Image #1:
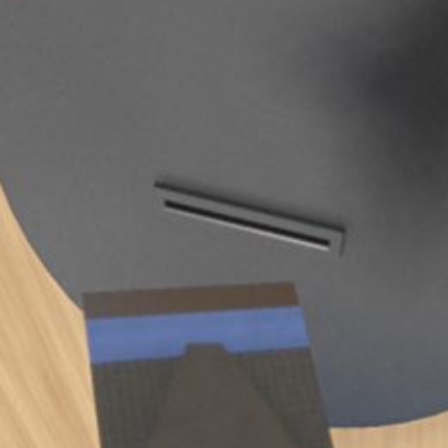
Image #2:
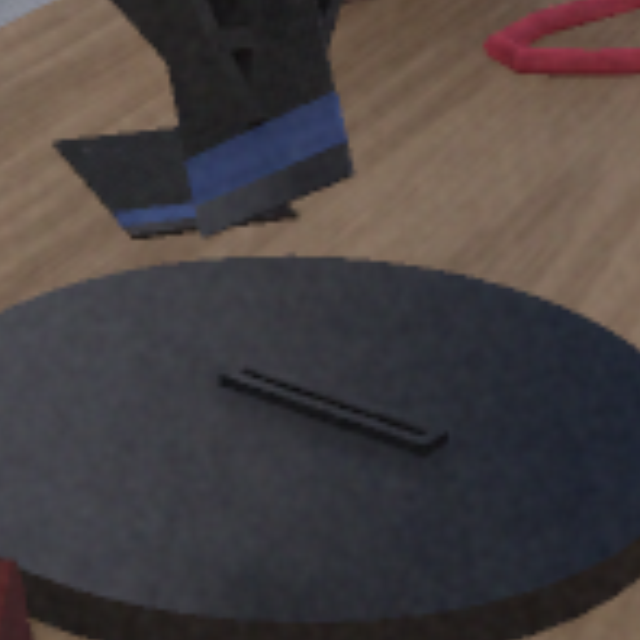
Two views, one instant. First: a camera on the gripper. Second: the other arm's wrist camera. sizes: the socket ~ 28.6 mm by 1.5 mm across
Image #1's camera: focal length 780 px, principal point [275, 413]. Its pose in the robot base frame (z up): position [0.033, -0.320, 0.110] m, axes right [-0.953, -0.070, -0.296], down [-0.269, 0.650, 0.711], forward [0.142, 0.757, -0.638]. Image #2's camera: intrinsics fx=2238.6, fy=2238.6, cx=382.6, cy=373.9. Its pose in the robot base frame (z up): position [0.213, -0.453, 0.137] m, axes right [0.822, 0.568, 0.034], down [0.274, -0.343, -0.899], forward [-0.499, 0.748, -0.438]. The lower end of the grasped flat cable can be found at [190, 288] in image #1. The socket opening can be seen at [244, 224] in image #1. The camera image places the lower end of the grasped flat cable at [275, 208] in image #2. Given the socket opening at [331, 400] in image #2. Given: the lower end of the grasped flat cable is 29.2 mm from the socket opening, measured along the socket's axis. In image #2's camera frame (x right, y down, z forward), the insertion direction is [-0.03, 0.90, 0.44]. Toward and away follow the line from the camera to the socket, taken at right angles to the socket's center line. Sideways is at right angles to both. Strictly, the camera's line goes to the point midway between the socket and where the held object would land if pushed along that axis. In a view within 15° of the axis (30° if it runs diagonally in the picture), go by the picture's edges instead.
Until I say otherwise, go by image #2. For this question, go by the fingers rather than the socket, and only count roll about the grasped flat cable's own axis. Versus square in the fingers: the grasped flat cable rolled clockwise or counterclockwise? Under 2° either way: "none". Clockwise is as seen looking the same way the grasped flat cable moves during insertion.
clockwise
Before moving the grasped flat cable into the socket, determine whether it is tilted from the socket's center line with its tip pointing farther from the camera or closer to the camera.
closer
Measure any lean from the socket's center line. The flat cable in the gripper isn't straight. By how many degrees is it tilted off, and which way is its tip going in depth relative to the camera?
32°, tip toward the camera
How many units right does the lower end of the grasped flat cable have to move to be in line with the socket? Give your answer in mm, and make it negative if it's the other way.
7.5
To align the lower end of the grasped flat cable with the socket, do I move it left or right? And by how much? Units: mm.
7.5 mm right
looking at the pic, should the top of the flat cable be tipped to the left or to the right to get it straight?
right
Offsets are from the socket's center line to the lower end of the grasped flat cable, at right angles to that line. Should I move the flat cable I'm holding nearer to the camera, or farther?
I should move it farther.
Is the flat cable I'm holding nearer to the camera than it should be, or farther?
It's nearer than it should be.
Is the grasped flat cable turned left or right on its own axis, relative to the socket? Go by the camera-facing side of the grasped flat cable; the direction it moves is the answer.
left
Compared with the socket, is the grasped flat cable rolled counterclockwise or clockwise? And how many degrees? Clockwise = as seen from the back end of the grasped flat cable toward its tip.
9° clockwise
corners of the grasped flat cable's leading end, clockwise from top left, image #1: [83, 292], [291, 281], [290, 285], [83, 296]
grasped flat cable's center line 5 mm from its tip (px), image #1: [197, 321]
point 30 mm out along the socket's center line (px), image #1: [175, 343]
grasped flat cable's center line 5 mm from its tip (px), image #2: [266, 167]
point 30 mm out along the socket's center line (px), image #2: [337, 182]
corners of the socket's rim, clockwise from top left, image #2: [240, 372], [247, 368], [427, 430], [420, 434]
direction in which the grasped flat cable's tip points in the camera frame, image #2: [0.20, 0.97, -0.10]
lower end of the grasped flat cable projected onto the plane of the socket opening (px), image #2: [272, 423]
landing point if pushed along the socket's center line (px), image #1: [259, 173]
